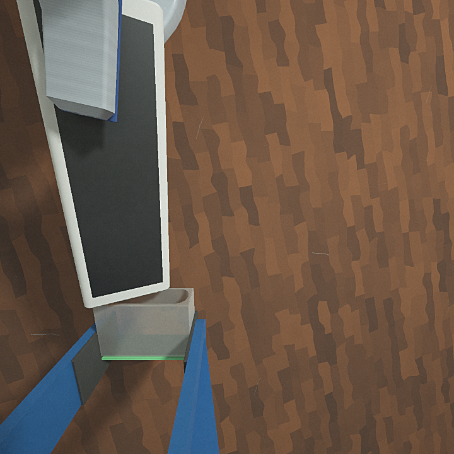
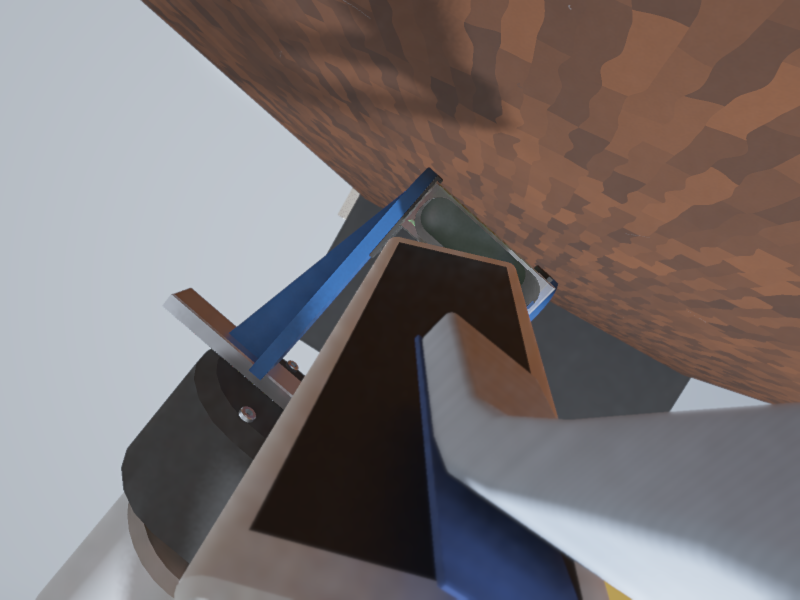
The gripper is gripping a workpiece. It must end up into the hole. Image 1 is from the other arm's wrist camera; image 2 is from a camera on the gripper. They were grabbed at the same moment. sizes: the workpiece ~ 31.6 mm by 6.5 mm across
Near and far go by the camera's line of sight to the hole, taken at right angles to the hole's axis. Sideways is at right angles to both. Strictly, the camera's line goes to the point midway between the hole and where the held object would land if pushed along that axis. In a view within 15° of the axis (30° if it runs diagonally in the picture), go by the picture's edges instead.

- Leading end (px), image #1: (130,294)
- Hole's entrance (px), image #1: (146,295)
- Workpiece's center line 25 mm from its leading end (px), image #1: (124,239)
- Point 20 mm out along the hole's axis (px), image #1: (142,253)
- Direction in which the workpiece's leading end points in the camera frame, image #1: [-0.08, 0.92, 0.38]
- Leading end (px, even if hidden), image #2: (450,261)
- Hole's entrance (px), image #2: (477,256)
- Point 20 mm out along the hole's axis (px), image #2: (482,268)
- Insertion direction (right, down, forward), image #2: [0.11, -0.20, 0.97]
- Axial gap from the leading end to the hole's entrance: 3.7 mm
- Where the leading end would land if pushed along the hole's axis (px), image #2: (450,259)
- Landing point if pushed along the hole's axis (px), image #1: (131,302)
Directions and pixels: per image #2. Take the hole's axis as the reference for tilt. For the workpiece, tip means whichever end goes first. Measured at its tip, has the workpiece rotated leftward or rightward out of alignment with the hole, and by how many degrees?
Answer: Rightward, 2°
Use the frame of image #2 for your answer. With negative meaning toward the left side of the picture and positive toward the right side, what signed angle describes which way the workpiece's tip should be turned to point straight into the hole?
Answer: -2°
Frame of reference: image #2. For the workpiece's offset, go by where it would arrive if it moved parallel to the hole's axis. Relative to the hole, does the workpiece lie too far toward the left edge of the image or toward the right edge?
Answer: It lies too far toward the left edge.
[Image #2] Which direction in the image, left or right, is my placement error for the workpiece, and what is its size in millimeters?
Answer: Left, 6.6 mm
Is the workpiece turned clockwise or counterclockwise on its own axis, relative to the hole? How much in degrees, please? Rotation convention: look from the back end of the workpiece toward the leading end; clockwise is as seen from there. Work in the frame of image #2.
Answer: 29° counterclockwise
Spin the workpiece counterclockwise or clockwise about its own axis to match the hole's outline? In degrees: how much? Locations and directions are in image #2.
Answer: 29° clockwise
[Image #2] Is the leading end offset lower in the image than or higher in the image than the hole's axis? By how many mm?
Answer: 0.8 mm lower
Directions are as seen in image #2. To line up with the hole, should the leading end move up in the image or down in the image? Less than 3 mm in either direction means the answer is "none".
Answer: none
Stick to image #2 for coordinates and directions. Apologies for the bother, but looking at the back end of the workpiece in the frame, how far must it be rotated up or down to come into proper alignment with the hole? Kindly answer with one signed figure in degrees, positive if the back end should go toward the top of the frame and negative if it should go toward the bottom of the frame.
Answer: +9°
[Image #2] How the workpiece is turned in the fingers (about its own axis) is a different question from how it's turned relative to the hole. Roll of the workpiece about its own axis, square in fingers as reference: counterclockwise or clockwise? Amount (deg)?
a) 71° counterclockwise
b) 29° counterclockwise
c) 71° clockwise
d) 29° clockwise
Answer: b
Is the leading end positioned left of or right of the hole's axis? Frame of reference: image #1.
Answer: Left
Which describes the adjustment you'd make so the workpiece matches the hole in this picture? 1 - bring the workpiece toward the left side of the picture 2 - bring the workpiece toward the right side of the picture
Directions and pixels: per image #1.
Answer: 2
